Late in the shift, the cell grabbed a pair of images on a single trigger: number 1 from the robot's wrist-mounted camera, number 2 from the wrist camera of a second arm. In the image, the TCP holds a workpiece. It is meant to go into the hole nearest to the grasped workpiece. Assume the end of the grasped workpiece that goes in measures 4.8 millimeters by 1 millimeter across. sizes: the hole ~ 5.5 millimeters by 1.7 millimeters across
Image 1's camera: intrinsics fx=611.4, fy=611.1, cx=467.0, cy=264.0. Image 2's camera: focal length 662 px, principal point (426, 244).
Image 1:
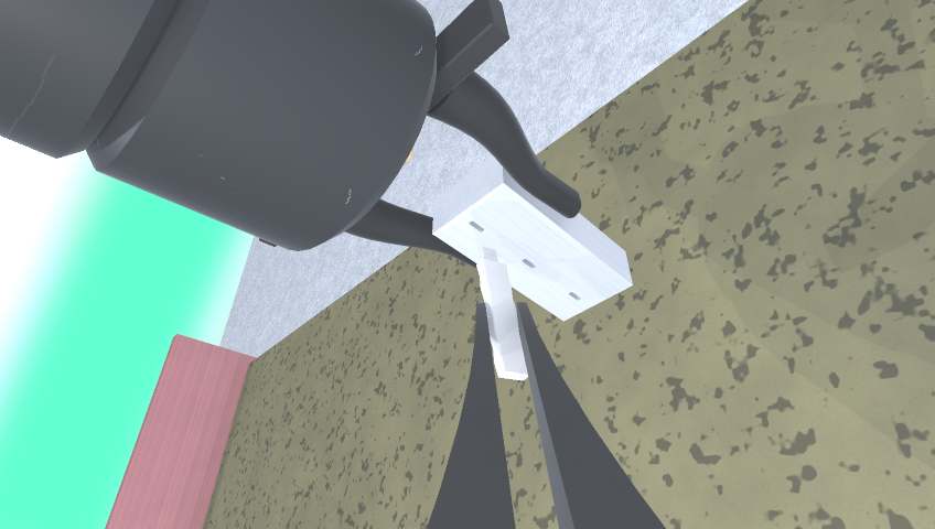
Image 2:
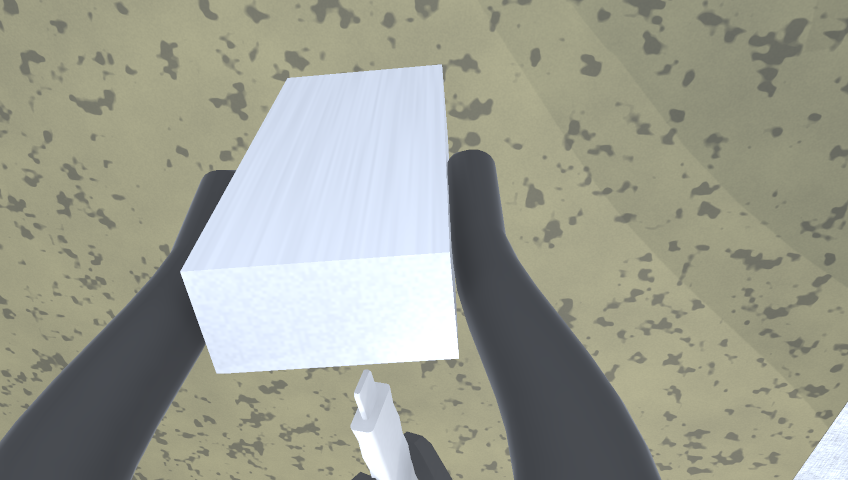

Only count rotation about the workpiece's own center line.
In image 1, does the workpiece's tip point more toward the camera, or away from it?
Away
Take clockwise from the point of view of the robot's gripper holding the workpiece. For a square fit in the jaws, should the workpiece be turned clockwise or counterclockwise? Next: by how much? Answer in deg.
Counterclockwise, 28°
